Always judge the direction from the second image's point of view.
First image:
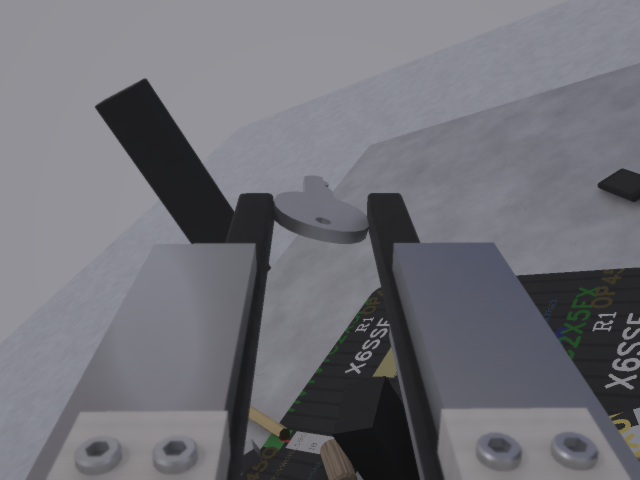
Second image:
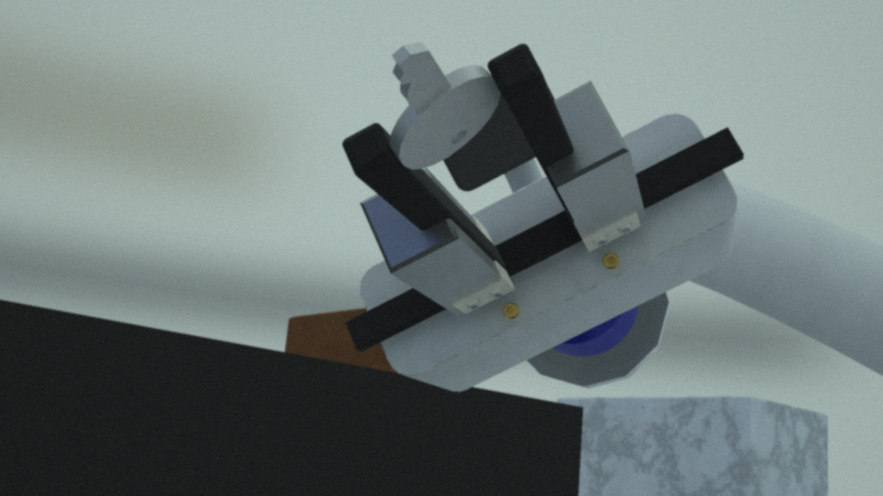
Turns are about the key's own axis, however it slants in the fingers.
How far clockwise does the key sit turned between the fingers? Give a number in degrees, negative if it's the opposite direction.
-13
